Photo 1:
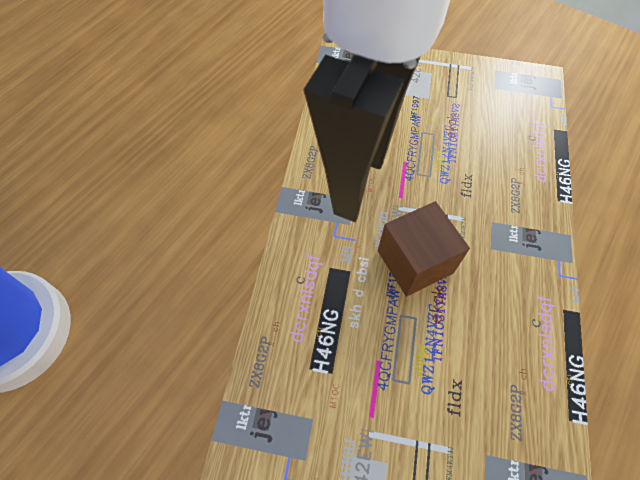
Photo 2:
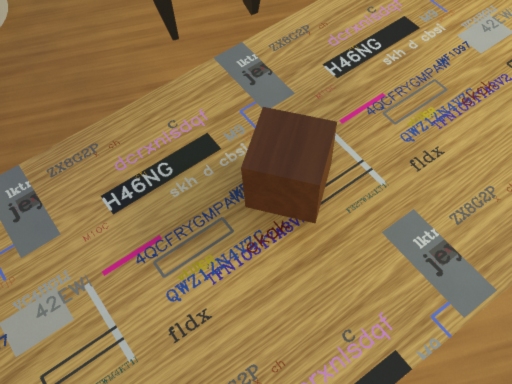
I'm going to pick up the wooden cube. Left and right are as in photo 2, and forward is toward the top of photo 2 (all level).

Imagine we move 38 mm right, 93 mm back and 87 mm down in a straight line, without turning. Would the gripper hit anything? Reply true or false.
true
